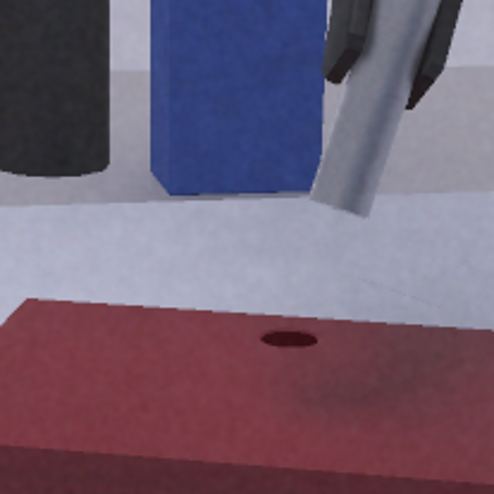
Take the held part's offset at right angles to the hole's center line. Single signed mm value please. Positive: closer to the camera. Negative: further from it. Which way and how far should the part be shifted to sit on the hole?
-24.8

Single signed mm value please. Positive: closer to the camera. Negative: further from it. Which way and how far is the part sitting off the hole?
24.8

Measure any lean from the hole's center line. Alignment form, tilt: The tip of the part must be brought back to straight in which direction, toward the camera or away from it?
The tip must be brought back 16° away from the camera.

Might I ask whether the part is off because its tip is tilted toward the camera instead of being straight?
Yes

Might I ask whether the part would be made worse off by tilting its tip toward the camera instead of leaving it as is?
Yes

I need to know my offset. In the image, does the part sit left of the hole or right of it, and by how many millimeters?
Right of it, 7.1 mm

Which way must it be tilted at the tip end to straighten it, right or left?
right

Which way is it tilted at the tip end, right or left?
left
